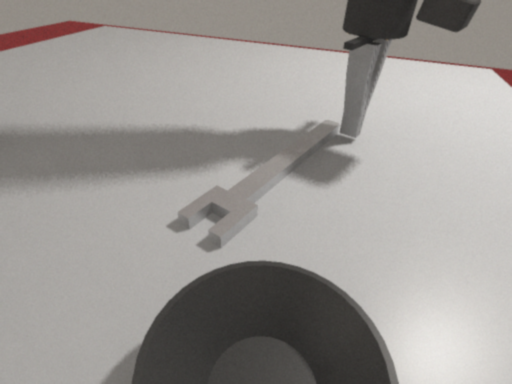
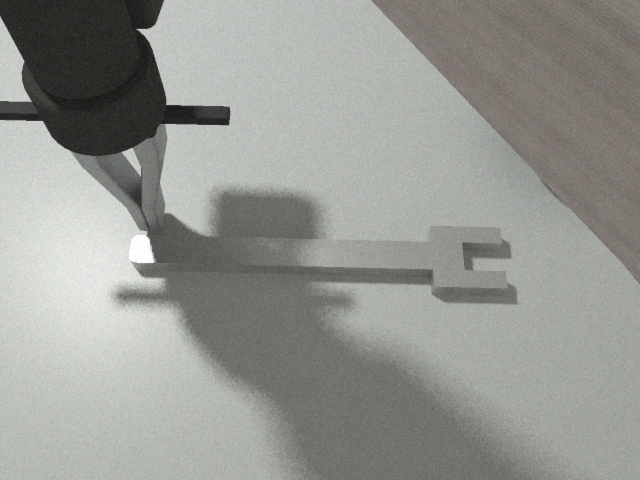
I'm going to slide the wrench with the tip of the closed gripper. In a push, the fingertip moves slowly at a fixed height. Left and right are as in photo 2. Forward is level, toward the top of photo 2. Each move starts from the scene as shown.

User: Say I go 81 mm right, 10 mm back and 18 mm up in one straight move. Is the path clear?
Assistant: Yes

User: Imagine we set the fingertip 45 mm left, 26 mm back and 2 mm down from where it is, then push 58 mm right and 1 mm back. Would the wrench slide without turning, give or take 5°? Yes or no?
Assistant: Yes

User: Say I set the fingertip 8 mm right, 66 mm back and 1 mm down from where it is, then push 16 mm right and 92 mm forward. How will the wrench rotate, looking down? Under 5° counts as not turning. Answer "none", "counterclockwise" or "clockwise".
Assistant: clockwise

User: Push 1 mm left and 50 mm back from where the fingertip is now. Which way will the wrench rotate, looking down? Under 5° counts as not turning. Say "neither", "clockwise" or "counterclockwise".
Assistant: counterclockwise

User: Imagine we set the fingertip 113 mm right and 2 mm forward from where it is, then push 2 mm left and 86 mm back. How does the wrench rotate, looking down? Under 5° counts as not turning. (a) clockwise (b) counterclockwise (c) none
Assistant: b

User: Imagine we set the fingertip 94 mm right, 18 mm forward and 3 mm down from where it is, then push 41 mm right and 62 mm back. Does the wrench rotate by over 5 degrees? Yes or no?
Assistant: No

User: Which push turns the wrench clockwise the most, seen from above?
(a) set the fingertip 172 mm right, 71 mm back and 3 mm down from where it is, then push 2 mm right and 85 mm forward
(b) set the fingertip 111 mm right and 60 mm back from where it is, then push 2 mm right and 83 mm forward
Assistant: (b)

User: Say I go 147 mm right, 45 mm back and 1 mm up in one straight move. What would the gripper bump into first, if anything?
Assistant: The wrench

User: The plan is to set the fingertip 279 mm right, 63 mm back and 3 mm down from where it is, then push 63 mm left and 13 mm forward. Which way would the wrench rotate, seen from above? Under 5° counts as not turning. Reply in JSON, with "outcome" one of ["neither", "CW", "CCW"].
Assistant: {"outcome": "neither"}
